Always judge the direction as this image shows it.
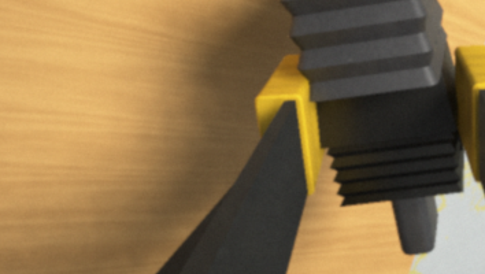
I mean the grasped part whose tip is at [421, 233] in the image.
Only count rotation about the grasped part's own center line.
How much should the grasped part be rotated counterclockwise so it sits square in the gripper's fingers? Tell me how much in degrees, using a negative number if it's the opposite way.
+8
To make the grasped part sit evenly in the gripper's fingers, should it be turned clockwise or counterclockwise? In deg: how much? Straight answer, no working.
counterclockwise, 8°
